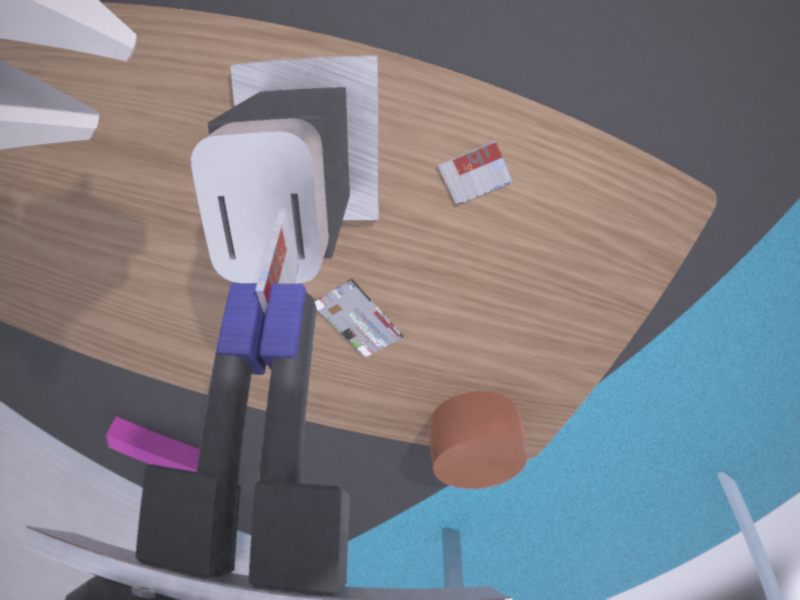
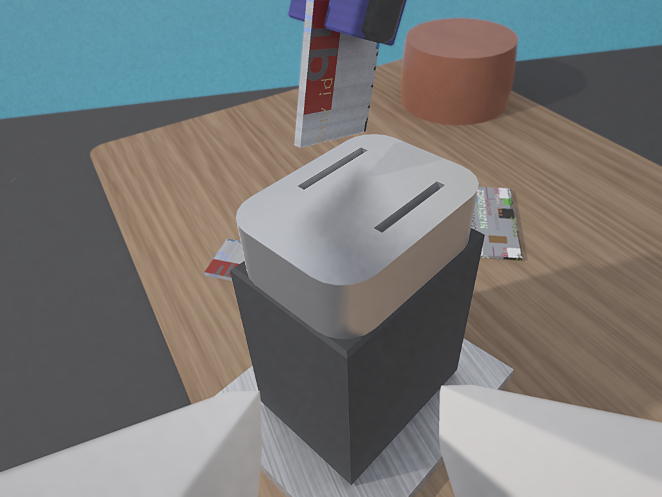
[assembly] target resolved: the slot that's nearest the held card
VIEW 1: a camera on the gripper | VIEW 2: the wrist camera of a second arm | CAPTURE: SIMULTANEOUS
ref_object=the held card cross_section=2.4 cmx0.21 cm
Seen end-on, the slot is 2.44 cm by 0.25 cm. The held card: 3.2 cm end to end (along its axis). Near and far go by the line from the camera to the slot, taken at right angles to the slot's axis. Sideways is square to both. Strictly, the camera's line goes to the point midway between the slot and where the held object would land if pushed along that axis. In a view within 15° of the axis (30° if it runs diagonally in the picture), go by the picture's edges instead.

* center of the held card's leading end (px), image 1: (289, 238)
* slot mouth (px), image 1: (297, 227)
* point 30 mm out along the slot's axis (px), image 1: (275, 277)
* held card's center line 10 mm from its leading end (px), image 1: (283, 261)
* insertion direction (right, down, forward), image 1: [0.01, -0.57, 0.83]
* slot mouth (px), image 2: (333, 167)
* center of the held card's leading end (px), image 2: (331, 138)
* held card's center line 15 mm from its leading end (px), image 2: (339, 77)
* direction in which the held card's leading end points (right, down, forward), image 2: [-0.11, 0.85, 0.52]
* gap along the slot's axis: 9.3 mm
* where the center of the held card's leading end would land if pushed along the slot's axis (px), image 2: (333, 169)
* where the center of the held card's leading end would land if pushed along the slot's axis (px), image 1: (296, 225)
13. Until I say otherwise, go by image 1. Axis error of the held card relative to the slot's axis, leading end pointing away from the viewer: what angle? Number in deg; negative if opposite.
-11.9
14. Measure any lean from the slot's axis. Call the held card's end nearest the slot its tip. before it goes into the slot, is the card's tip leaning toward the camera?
yes
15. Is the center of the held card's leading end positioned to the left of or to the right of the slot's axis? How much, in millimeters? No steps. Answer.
left, 0.8 mm
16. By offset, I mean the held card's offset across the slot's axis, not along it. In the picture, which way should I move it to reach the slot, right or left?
right
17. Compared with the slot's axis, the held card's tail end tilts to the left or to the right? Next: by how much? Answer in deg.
right, 7.2°
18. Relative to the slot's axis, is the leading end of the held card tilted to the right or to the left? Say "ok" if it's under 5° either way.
left
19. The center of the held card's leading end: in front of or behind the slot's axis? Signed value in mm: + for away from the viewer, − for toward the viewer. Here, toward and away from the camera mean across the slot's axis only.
-0.4
